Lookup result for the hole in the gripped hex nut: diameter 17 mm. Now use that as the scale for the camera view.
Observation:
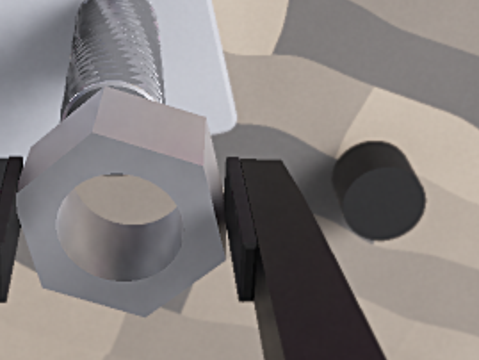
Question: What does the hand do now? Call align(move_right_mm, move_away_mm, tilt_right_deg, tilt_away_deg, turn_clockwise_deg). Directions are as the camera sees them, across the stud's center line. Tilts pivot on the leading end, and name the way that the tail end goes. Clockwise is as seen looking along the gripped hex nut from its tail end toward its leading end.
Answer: align(-2.5, -5.4, 5, -3, 0)
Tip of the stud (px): [113, 131]
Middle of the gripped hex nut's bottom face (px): [129, 175]
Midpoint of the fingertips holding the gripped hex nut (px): [124, 181]
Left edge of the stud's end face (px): [63, 131]
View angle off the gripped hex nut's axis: 32°
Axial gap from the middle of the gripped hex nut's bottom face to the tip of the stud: 3.2 mm
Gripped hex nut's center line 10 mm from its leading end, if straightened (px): [129, 210]
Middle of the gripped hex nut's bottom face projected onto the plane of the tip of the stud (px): [129, 165]
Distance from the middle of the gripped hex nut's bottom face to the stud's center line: 6.0 mm
